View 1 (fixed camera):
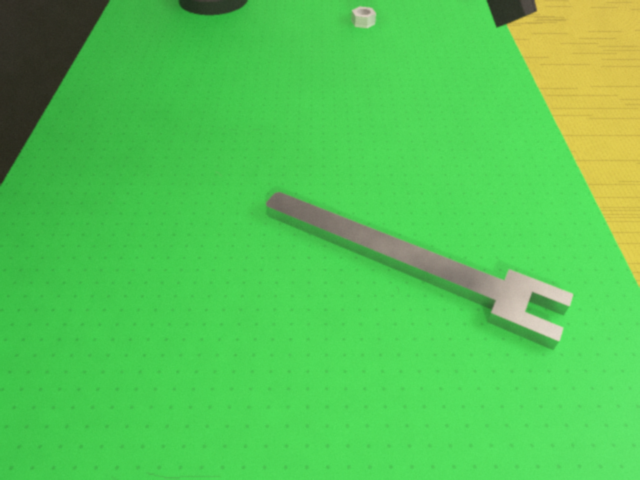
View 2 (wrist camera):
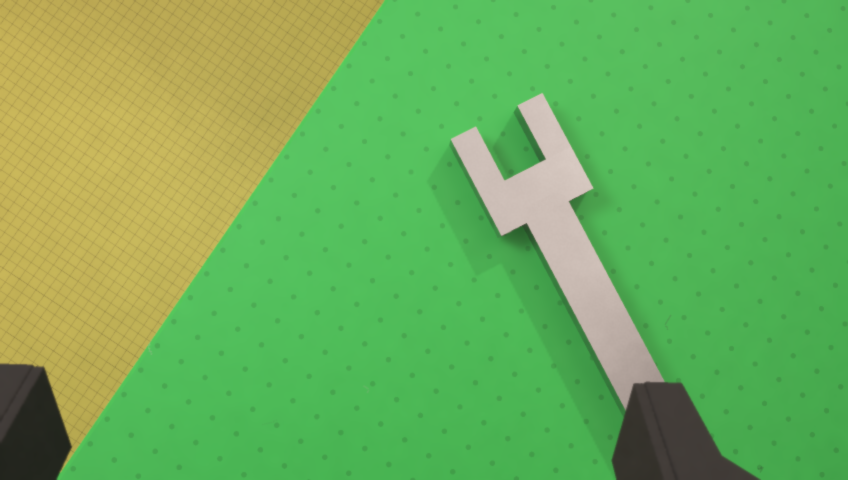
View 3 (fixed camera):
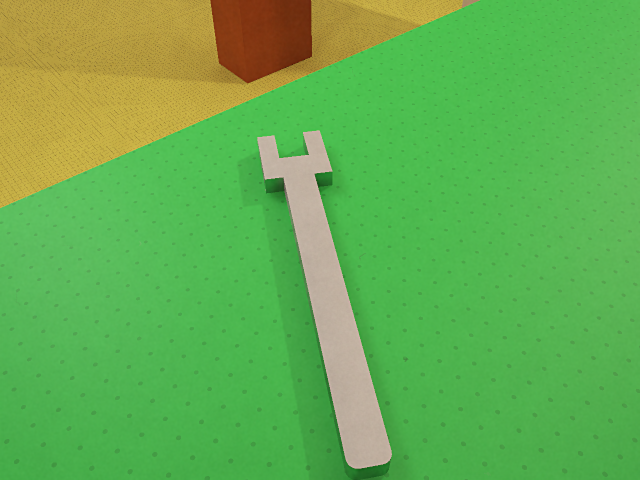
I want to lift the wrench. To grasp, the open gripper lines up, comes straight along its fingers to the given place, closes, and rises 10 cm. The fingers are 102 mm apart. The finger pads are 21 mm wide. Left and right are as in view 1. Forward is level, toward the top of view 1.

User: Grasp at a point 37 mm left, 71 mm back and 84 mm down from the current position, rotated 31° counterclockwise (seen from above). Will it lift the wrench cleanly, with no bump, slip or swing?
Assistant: No.
